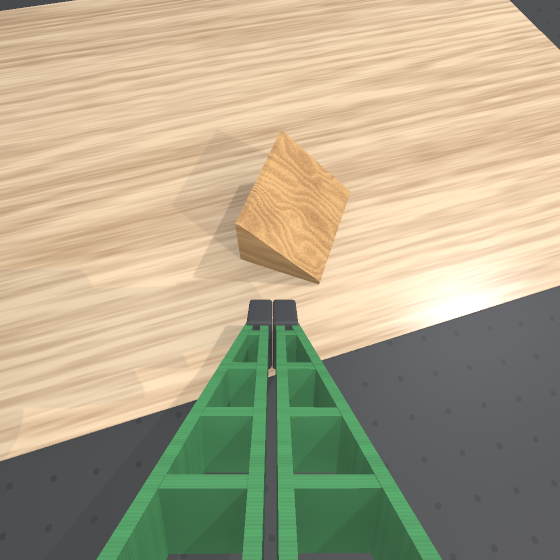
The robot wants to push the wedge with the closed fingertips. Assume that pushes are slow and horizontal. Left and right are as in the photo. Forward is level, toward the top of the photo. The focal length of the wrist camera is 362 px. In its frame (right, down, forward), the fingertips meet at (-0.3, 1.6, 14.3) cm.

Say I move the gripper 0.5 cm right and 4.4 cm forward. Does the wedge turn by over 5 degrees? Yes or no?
No

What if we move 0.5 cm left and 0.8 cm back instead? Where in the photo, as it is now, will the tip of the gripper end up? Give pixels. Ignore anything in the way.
(259, 340)
